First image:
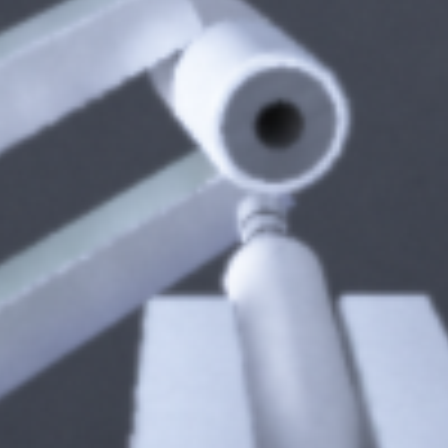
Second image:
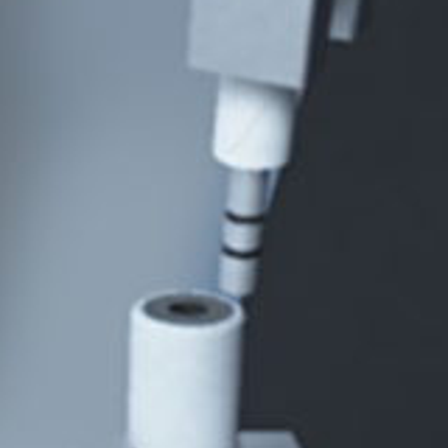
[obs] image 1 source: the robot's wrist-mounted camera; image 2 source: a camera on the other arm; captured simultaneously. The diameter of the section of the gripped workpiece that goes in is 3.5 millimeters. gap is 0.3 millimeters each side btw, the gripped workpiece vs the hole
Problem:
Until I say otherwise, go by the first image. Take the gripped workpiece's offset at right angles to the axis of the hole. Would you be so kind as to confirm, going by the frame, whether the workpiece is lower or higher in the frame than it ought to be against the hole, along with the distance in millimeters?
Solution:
Lower, 5.9 mm

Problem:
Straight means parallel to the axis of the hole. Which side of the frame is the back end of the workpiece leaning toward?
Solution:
Left

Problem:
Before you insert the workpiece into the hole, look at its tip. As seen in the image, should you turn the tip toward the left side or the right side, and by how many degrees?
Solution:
The left side, 8 degrees

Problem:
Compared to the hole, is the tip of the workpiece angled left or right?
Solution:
Right.

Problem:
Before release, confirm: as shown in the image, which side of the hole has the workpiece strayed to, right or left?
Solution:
Left

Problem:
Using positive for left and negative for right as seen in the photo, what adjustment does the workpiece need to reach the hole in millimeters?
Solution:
-2.2 mm

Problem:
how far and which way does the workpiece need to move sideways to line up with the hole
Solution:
2.2 mm right

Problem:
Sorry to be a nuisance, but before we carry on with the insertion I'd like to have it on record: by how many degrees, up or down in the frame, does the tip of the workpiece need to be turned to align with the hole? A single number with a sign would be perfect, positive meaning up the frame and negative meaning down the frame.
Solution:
-5°

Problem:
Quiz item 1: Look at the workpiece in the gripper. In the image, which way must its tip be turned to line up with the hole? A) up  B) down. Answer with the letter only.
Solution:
B
